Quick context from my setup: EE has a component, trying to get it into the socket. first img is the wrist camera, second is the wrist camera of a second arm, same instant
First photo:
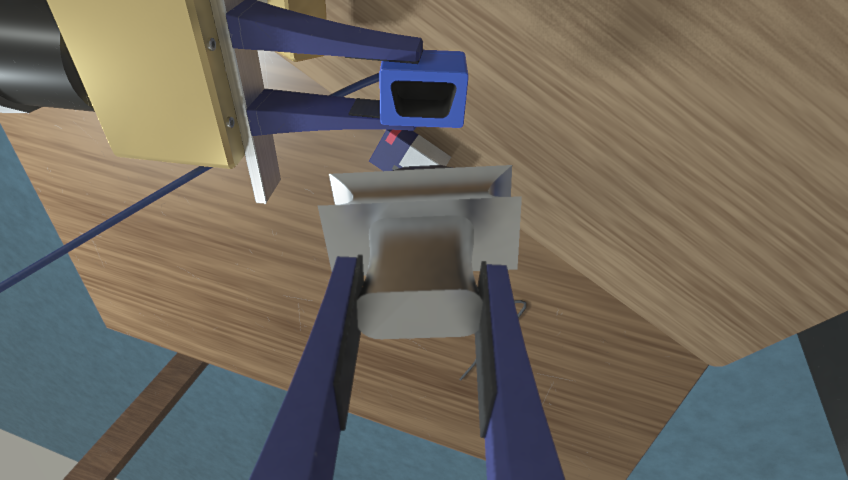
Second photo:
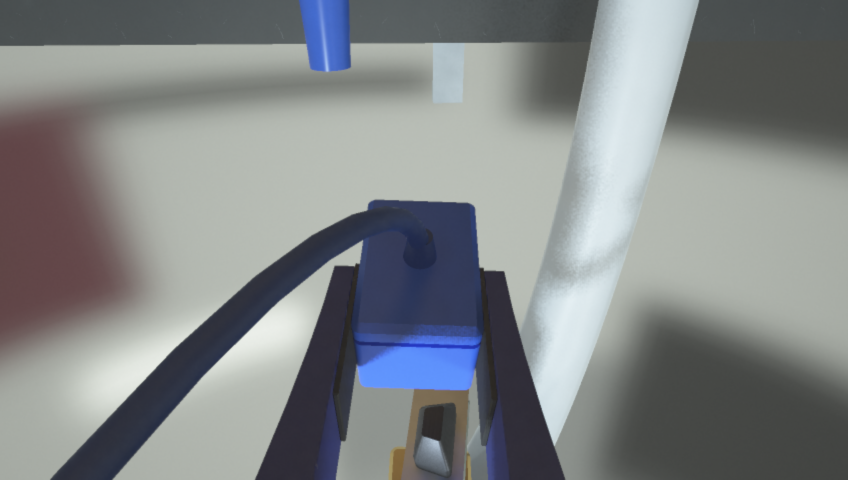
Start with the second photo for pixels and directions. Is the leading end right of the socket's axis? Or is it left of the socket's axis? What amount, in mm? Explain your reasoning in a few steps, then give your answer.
Leading end at (432, 422), socket at (417, 319)
Gap along the axis ≈ 64.7 mm
Pushed straight in, it lands at (443, 318)
Its miss has a component of 25.9 px right
Scale that way ≈ 4.13 px/mm
Offset = 25.9 / 4.13 = 6.3 mm
=> right, 6.3 mm

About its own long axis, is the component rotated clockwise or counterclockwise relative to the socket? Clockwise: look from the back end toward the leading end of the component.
counterclockwise

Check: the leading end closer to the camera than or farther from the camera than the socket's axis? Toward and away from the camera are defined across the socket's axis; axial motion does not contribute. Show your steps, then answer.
The second photo: leading end at (432, 422), socket at (417, 319)
The first photo: leading end at (423, 175), socket at (423, 100)
Let g be the gap along the axis, d the offset away from the second photo's camera, and s the offset to the right in the second photo
s ≈ 6.3 mm
In the second photo it looks 34.3 mm out along the axis: 0.54 g - 0.84 d + 0.04 s = 34.3
In the first photo it looks 0.6 mm across the axis (right is positive): 1.0 d - 0.03 s = 0.6
Solving: g = 64.3 mm, d = 0.8 mm
=> farther

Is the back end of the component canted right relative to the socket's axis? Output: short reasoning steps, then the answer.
Leading end at (432, 422)
50 mm back along its center line: (440, 470)
If it were straight, that would be at (427, 469)
The difference has a component of 13.2 px right
At about 2.41 px/mm, that's 13.2 / 2.41 = 5.5 mm
Its back end leans asin(5.5 / 50) = 6° that way, so its leading end points left
=> yes

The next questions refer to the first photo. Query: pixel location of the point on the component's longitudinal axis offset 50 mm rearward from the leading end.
(420, 282)

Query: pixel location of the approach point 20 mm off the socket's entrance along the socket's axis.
(422, 123)

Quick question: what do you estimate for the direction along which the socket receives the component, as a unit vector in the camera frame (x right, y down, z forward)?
[0.01, -0.65, 0.76]

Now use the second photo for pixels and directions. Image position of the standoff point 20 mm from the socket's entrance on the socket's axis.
(416, 359)

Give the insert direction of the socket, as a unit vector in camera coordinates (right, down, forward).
[0.03, -0.67, -0.74]

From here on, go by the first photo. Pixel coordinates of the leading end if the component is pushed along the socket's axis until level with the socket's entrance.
(424, 85)

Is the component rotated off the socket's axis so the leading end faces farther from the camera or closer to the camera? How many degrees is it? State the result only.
farther, 6°
